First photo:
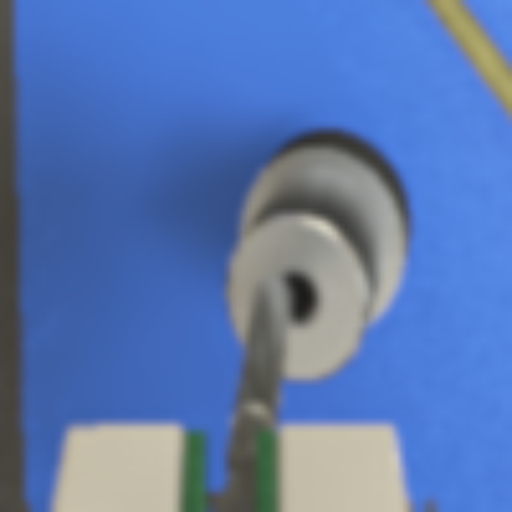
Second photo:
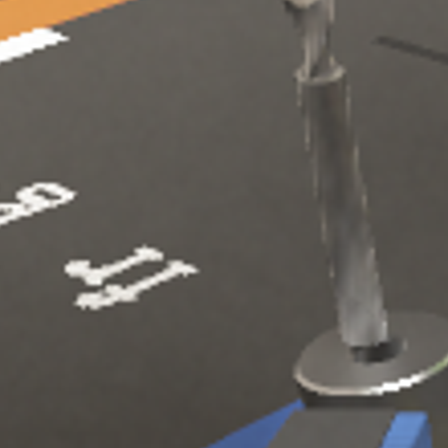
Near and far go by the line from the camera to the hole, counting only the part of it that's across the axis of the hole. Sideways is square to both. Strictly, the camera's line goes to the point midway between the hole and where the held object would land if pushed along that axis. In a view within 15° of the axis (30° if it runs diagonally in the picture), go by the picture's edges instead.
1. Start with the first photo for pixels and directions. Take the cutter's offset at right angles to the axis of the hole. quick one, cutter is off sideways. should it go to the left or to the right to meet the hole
to the right

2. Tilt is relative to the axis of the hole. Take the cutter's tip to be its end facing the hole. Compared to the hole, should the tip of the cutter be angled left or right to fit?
Right.

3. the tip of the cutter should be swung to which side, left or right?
right

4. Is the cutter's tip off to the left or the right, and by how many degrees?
The left, 7°
